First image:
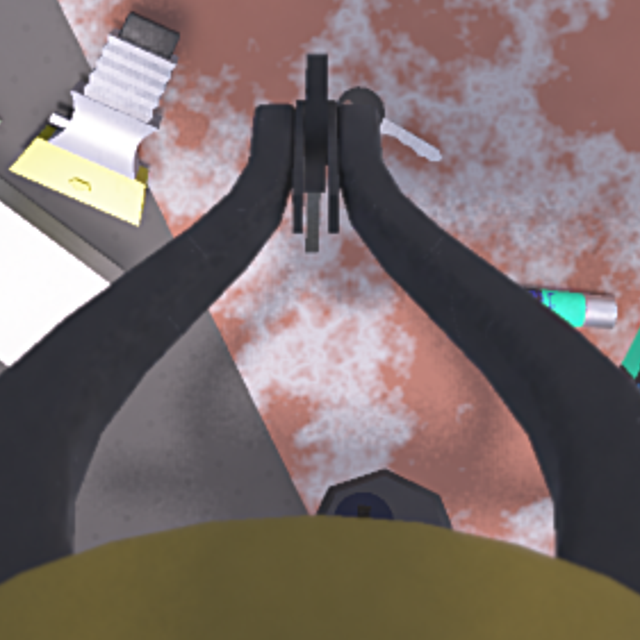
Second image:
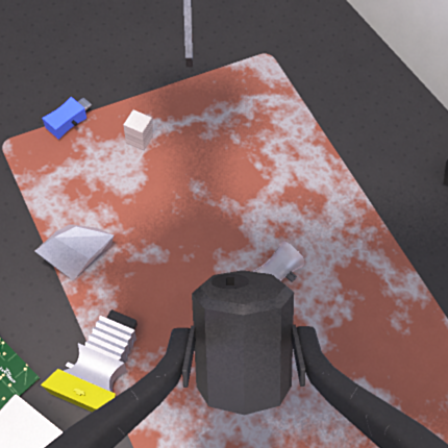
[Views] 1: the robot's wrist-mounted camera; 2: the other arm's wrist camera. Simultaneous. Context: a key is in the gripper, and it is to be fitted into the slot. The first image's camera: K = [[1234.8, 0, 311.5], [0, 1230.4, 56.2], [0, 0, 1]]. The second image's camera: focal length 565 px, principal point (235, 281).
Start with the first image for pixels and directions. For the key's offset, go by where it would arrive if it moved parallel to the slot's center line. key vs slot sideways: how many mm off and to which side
12.0 mm, left
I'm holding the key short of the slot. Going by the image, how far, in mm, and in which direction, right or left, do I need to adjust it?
12.0 mm, right
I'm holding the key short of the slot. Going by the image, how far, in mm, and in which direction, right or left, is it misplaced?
12.0 mm, left
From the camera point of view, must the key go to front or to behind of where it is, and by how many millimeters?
To front, 27.3 mm
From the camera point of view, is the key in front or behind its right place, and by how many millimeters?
Behind, 27.3 mm
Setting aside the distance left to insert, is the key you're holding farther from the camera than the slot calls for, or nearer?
Farther
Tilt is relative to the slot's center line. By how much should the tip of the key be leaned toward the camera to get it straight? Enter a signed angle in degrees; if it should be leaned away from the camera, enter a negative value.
3°
